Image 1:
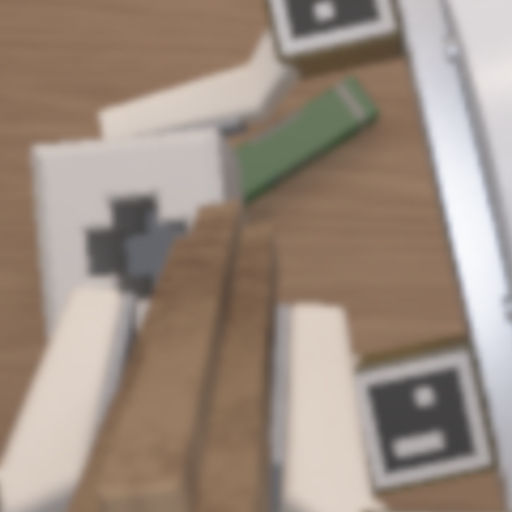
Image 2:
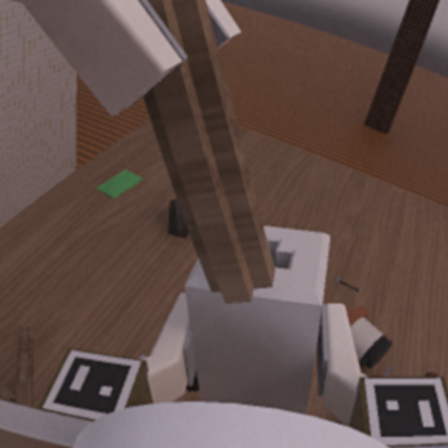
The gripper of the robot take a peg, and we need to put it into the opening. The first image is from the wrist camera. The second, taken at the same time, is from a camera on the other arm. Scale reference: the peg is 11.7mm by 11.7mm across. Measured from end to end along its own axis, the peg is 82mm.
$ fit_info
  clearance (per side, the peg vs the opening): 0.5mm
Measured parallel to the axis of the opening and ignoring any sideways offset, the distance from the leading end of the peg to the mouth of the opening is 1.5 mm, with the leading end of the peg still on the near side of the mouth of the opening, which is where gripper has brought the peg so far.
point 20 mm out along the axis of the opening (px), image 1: (108, 247)
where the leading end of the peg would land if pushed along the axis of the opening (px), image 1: (228, 249)
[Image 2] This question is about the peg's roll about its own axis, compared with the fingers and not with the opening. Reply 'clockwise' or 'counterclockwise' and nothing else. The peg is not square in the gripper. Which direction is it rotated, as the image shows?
counterclockwise
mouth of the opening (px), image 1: (136, 249)
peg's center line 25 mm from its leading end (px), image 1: (214, 307)
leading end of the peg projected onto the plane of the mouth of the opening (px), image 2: (244, 289)
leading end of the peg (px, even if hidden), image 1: (227, 249)
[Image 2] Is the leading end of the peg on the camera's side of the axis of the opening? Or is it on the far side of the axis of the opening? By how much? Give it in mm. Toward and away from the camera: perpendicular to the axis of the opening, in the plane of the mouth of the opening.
10.6 mm to the camera's side
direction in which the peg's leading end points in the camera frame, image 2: [0.19, 0.85, 0.50]
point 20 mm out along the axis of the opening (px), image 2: (261, 168)
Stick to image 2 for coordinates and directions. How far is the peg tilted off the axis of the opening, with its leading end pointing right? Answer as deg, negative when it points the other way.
14
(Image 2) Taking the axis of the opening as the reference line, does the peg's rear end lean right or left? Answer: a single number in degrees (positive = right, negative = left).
-14
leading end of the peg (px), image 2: (244, 283)
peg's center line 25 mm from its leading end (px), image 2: (205, 161)
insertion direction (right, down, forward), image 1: [0.01, 0.17, 0.98]
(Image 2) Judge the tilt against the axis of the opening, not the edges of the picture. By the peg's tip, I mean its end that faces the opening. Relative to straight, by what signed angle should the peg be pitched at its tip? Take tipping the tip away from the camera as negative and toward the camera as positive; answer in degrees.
-3°
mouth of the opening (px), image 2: (260, 254)
